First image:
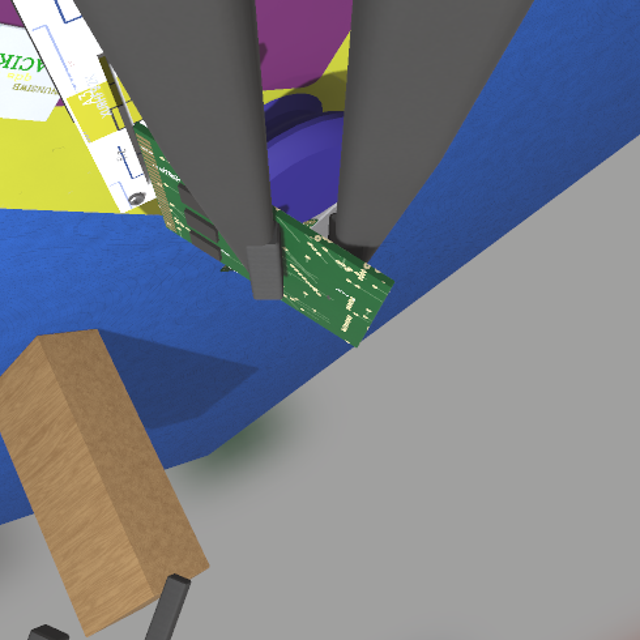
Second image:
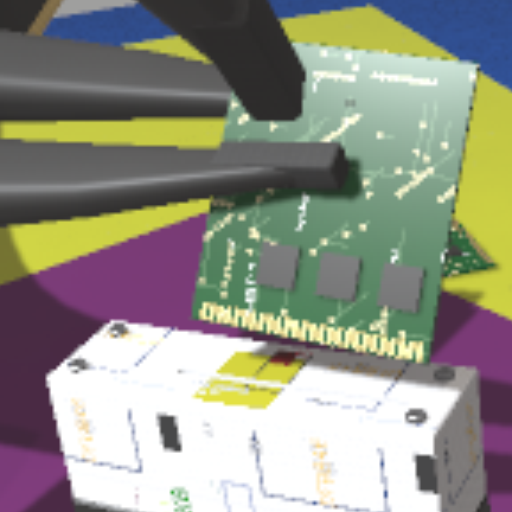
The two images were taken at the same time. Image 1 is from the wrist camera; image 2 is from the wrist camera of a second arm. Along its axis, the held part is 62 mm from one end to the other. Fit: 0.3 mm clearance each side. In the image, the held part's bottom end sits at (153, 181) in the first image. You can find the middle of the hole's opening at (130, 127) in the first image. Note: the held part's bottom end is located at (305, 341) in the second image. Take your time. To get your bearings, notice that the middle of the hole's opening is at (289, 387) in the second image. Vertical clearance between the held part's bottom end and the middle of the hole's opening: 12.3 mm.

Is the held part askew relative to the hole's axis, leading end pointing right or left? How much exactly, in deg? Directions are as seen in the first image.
29° left
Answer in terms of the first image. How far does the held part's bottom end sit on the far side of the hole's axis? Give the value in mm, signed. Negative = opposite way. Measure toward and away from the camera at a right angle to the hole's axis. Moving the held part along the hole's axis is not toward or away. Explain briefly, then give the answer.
The first image: leading end at (153, 181), hole at (130, 127)
The second image: leading end at (305, 341), hole at (289, 387)
Let g be the gap along the axis, d the offset away from the first image's camera, and s the offset to the right in the first image
s ≈ -1.2 mm
In the first image it looks 13.4 mm out along the axis: 0.83 g + 0.55 d = 13.4
In the second image it looks 4.6 mm across the axis (right is positive): 0.91 d + 0.42 s = 4.6
Solving: g = 12.4 mm, d = 5.6 mm
So: 5.6
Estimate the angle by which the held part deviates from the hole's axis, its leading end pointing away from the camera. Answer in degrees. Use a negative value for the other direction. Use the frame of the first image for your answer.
-6
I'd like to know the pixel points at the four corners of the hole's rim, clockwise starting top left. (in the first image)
(96, 55), (106, 51), (155, 181), (147, 184)
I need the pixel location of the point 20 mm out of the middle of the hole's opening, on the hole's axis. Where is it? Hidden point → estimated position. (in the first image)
(166, 194)
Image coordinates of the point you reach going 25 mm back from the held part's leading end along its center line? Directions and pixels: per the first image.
(239, 236)
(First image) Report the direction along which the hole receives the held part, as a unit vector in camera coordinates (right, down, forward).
[-0.48, -0.84, 0.26]
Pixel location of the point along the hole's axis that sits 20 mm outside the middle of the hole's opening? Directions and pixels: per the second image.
(278, 303)
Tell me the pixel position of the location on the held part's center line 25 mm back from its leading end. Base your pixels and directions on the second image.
(325, 223)
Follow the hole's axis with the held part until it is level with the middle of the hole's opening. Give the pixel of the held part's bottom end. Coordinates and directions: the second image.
(312, 392)
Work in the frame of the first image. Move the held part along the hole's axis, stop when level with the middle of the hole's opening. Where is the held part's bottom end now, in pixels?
(132, 141)
